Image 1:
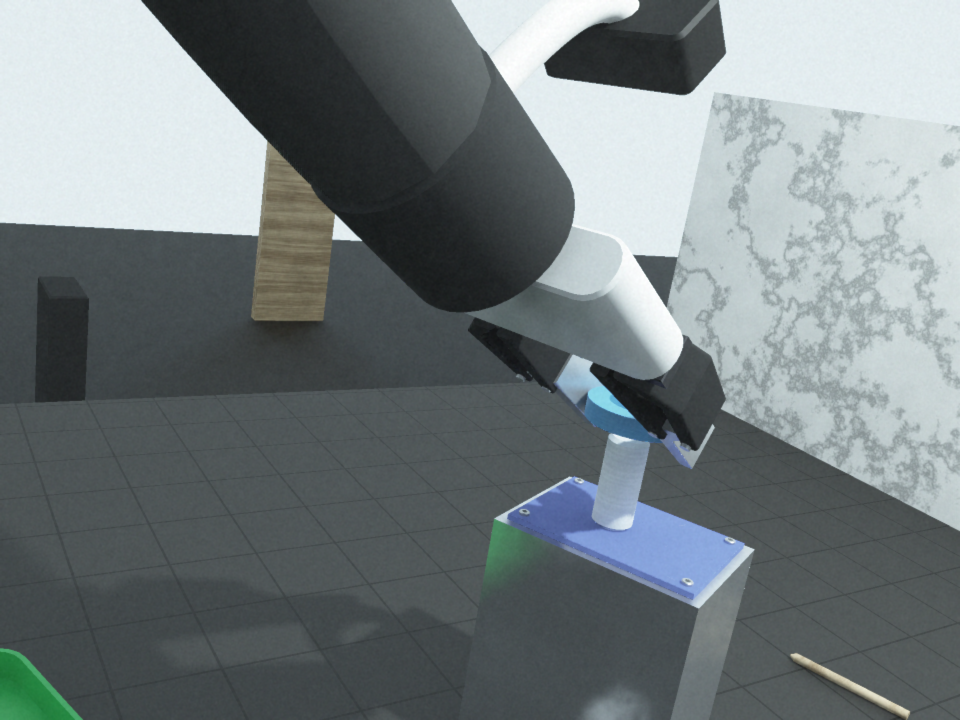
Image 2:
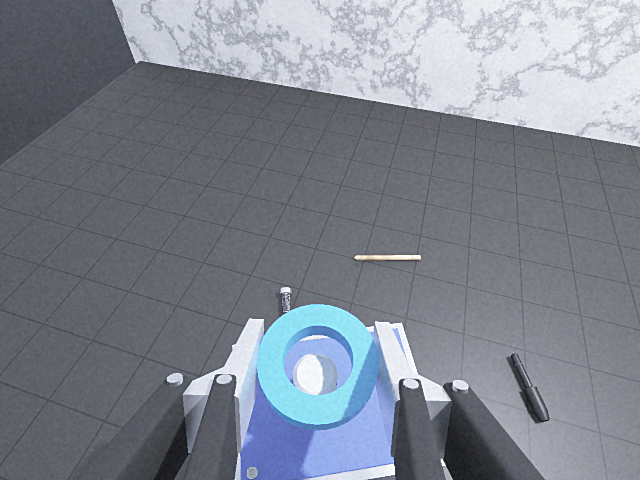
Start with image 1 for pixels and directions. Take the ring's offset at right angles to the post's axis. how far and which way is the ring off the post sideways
0.9 mm right
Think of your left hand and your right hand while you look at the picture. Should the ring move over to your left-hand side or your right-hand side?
It should move over to the left-hand side.
